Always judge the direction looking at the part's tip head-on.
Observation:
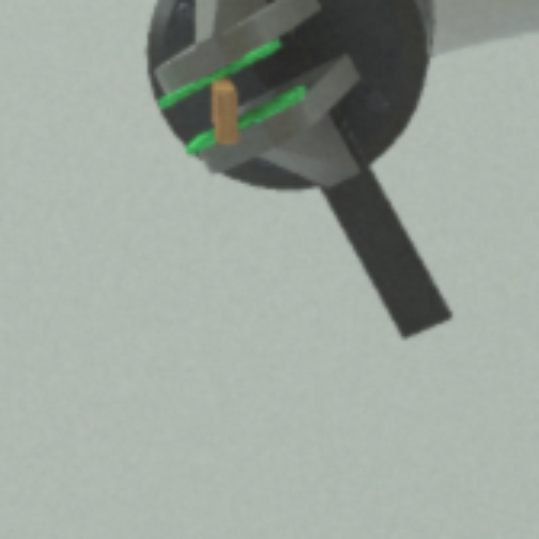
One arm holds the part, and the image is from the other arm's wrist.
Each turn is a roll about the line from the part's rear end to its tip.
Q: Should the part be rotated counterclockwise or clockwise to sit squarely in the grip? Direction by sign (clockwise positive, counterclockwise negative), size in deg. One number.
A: -26
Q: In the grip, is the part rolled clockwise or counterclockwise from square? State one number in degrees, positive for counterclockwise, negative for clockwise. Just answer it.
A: -26
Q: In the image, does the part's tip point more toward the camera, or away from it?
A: Toward
